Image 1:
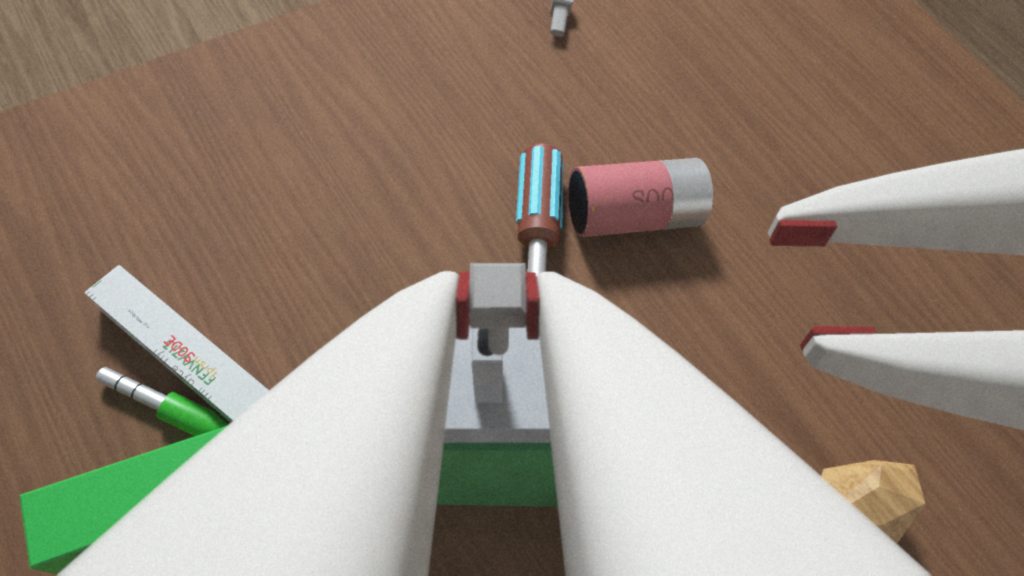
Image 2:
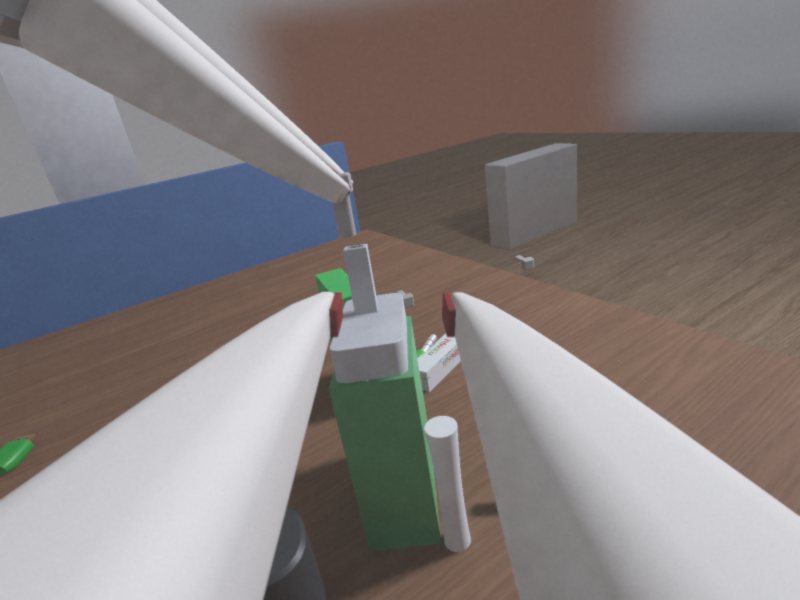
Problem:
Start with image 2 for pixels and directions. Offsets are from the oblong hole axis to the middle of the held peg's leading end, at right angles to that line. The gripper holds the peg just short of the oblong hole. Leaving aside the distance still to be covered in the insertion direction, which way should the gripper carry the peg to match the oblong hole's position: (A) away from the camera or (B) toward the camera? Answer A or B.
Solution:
A
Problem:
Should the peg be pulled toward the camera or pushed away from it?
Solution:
pushed
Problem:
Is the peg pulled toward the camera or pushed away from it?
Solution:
pulled
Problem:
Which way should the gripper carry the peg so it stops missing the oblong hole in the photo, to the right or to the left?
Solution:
It should carry it to the right.
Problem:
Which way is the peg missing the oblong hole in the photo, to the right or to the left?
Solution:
It's missing it to the left.
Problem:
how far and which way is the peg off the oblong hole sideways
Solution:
2.5 mm left
